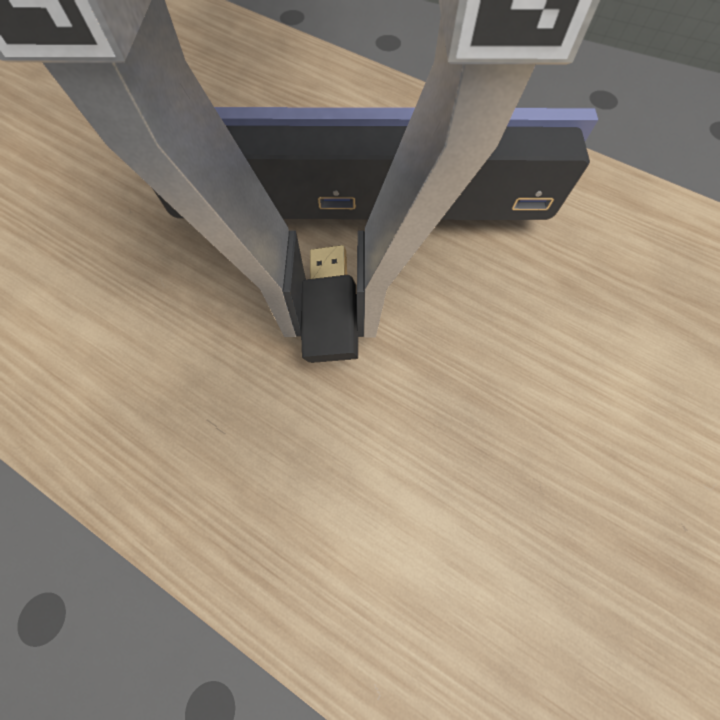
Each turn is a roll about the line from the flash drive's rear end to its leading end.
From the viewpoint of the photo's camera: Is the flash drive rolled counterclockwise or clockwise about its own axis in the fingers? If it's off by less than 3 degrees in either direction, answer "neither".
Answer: Counterclockwise
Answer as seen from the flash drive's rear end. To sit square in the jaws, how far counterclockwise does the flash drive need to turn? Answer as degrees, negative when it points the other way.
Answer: -11
